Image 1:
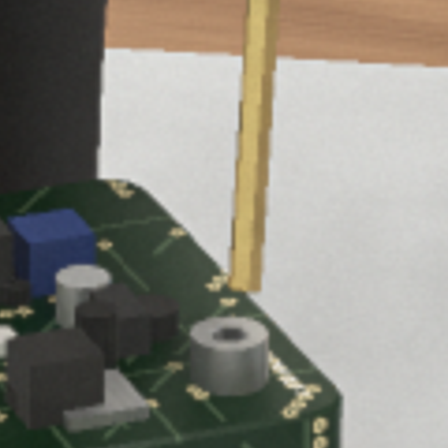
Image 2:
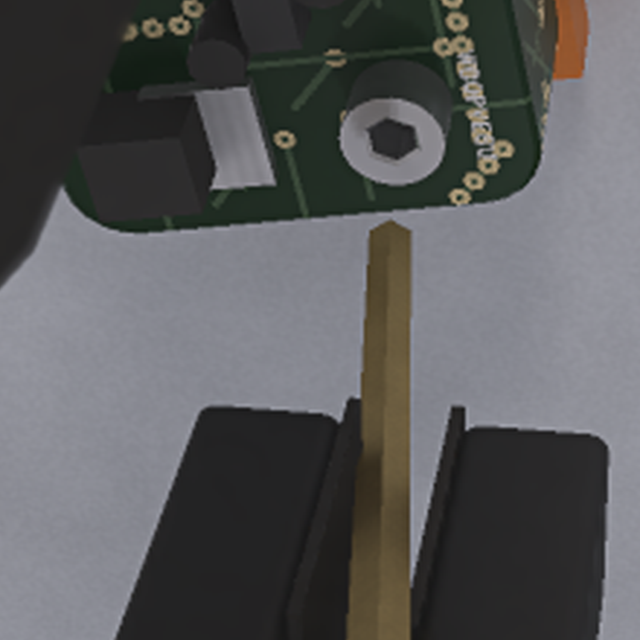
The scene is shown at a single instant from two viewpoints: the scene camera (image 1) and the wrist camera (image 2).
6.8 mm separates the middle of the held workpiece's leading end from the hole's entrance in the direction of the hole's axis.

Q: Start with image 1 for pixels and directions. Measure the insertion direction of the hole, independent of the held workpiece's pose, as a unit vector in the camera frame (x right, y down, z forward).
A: [0.03, 0.95, 0.32]

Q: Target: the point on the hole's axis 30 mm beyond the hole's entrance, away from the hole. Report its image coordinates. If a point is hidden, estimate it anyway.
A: (229, 71)

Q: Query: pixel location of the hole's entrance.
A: (229, 332)

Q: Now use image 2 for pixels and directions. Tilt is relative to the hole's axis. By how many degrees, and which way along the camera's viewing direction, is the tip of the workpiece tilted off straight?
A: 18° away from the camera

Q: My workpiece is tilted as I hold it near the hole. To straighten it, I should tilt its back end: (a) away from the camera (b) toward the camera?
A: a

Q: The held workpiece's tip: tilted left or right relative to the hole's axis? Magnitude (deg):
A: 4 degrees left

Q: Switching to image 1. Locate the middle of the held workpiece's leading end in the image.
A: (244, 290)

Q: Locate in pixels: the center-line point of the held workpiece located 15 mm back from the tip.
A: (253, 148)

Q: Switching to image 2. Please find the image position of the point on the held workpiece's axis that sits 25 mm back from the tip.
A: (386, 376)

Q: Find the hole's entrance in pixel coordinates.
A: (392, 141)

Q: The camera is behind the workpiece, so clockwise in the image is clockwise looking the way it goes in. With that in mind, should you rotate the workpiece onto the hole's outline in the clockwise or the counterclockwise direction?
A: Rotate it in the counterclockwise direction.

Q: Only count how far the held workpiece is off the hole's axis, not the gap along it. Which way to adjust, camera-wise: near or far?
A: Near.

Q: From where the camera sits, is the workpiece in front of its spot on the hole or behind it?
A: behind

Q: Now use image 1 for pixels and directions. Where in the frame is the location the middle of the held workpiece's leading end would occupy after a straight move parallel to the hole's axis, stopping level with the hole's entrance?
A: (244, 349)

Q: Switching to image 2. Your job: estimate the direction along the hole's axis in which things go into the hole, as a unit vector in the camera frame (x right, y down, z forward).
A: [0.05, -0.53, 0.84]

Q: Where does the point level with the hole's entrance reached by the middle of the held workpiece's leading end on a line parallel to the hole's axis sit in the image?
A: (402, 187)

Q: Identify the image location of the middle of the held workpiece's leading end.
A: (390, 241)

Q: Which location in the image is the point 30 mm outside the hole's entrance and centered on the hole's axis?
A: (329, 403)

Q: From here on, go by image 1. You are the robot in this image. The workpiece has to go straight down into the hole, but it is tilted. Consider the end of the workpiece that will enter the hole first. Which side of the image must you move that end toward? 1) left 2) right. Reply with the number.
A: 2
